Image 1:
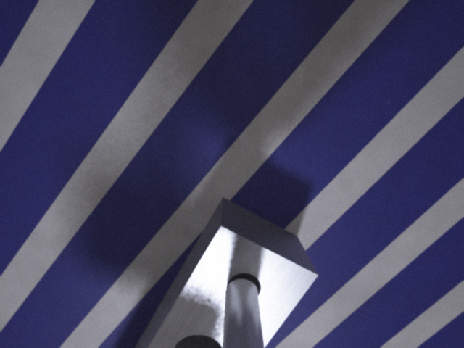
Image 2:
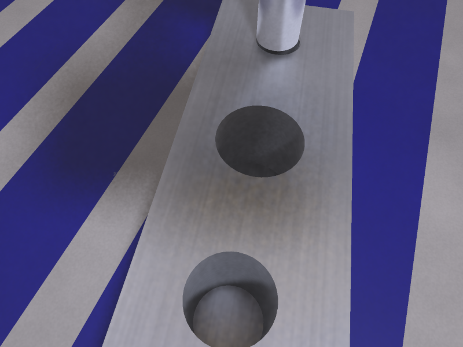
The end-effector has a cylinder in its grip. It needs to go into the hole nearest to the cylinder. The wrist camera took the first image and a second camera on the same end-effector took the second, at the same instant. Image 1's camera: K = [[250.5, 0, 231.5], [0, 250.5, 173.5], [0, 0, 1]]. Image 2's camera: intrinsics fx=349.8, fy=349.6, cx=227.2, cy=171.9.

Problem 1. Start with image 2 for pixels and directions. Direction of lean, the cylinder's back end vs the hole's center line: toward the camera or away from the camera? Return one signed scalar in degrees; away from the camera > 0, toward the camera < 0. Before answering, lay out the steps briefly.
If it were straight, the cylinder would be seen about 53° from end-on
It's seen about 52° from end-on
Its back end leans 53 - 52 = 1° toward the camera, so its tip points away from the camera
Answer: -1
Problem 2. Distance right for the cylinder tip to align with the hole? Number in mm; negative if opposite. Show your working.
Tip at (277, 36), hole at (278, 39)
Gap along the axis ≈ 1.7 mm
Pushed straight in, it lands at (276, 41)
Its miss has a component of 1.6 px left
Scale that way ≈ 3.23 px/mm
Offset = 1.6 / 3.23 = 0.5 mm
Answer: 0.5
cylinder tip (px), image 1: (241, 292)
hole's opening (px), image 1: (243, 288)
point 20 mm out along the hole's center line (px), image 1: (247, 330)
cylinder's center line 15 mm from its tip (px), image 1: (242, 324)
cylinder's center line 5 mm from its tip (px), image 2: (279, 22)
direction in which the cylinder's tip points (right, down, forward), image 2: [0.01, 0.51, 0.86]
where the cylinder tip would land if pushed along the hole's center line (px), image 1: (241, 289)
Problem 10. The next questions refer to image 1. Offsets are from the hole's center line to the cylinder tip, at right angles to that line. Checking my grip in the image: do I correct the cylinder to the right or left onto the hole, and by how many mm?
Right, 1.0 mm
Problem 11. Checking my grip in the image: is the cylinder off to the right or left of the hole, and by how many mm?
Left, 1.0 mm
